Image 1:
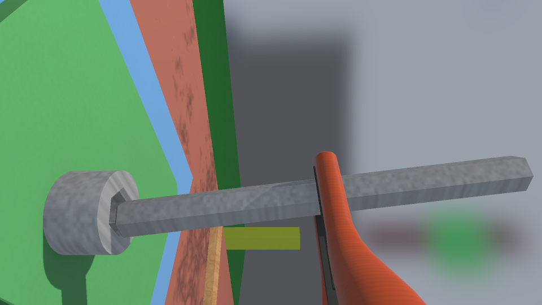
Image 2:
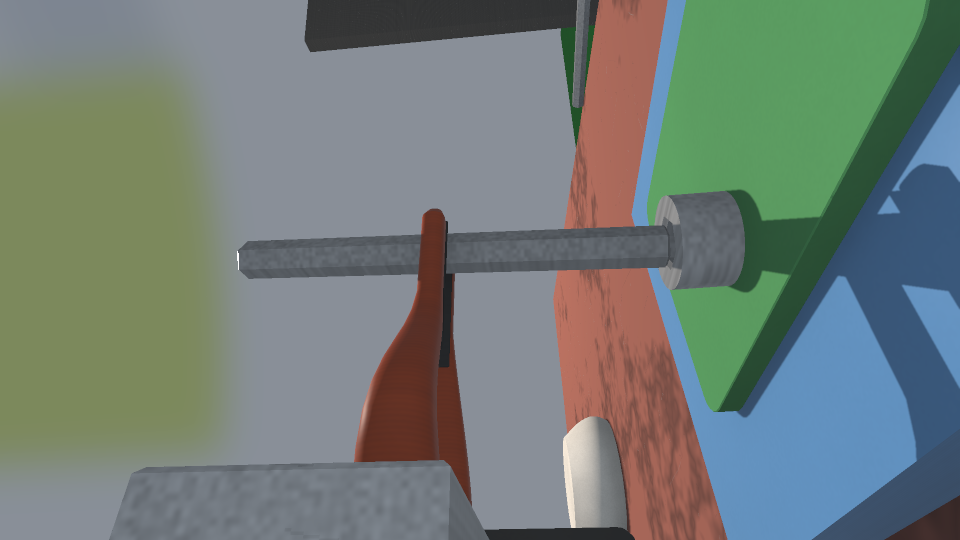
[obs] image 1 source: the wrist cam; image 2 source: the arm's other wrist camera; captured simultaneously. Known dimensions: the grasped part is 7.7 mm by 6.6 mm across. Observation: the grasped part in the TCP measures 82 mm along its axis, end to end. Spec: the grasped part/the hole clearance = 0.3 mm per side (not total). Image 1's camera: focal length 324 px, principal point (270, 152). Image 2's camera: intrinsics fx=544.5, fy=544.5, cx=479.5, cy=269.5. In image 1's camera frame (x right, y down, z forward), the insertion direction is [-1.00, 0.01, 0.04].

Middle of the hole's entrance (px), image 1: (121, 211)
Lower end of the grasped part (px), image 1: (122, 219)
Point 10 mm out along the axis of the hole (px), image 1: (168, 211)
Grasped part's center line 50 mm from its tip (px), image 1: (363, 190)
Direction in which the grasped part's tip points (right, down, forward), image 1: [-0.99, 0.12, 0.01]
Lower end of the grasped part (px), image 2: (667, 246)
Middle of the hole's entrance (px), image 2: (667, 242)
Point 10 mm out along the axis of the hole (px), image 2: (612, 247)
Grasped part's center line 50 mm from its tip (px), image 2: (399, 255)
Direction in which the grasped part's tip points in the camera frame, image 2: [0.99, -0.03, -0.15]
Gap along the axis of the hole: 0.5 mm
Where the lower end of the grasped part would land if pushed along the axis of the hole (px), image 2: (669, 246)
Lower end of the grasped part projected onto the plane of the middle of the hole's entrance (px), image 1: (120, 219)
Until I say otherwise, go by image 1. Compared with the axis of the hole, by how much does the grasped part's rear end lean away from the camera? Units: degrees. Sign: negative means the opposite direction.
1
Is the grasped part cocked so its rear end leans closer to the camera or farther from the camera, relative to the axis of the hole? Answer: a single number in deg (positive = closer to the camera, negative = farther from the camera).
-1
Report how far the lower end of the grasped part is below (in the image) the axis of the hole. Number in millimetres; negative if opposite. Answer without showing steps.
1.5
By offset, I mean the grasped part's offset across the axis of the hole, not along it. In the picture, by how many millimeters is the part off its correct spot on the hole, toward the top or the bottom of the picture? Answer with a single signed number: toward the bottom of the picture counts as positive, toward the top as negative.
+1.5 mm
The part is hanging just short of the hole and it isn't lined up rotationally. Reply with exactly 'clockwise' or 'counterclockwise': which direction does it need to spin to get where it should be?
counterclockwise
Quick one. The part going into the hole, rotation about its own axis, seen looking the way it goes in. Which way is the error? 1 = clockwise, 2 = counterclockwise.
1
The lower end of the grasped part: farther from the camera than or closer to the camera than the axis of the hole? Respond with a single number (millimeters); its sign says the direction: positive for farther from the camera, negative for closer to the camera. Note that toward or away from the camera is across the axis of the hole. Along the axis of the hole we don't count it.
-0.2
